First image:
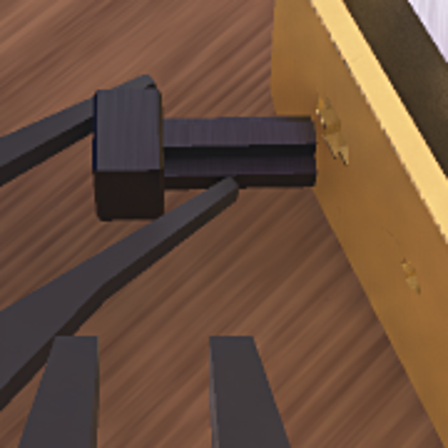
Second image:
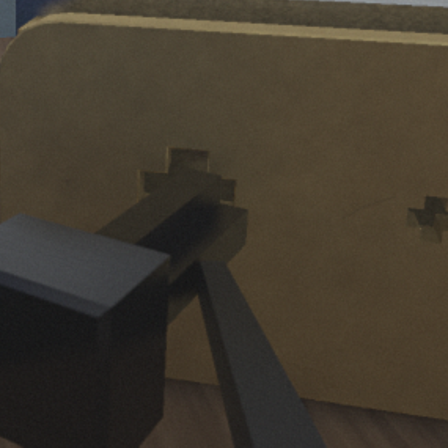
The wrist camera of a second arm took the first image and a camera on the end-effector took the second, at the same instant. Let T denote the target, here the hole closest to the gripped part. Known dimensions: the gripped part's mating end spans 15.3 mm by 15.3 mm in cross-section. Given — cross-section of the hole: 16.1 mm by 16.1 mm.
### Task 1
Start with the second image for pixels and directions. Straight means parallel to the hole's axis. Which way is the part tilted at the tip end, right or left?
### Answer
Right
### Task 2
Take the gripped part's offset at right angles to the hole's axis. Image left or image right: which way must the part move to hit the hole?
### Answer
Image left
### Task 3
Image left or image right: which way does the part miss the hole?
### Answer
Image right
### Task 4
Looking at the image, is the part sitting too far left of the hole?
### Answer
No
